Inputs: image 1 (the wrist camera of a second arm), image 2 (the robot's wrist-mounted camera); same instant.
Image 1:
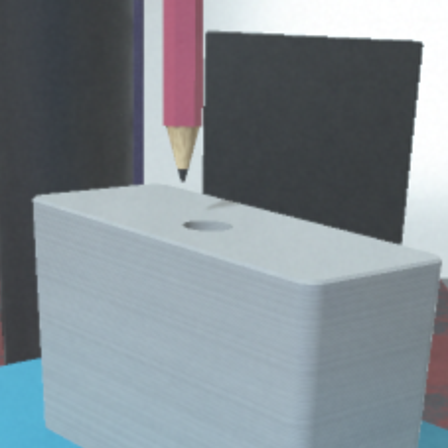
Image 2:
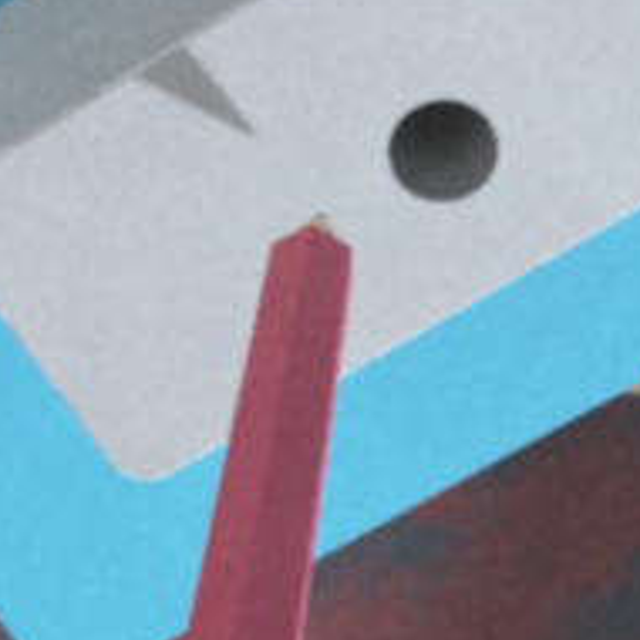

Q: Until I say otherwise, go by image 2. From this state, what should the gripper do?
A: Swing the held pencil's back end 5.3° right, pivoting on its leading end. Move the held pencil 14.3 mm right and 2.9 mm towards the camera. Then slide it straight in.
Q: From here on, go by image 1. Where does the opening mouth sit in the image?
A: (207, 225)
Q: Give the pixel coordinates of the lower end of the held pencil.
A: (182, 182)
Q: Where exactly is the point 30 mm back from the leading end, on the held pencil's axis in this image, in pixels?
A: (183, 47)
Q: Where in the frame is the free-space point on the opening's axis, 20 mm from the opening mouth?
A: (209, 136)
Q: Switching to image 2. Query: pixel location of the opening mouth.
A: (443, 151)
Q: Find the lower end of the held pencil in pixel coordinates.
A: (320, 217)
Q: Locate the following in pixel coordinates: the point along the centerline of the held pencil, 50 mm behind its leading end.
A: (280, 438)
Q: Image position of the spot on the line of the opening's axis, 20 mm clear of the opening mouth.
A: (456, 223)
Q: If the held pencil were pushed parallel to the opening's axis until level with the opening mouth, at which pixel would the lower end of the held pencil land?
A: (318, 190)
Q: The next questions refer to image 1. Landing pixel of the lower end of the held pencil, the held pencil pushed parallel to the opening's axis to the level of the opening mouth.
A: (182, 214)
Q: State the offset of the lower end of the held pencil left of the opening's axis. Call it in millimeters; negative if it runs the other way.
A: 6.3
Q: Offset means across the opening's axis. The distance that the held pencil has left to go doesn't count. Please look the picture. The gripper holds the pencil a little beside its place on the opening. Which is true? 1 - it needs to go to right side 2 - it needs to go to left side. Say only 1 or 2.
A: 1
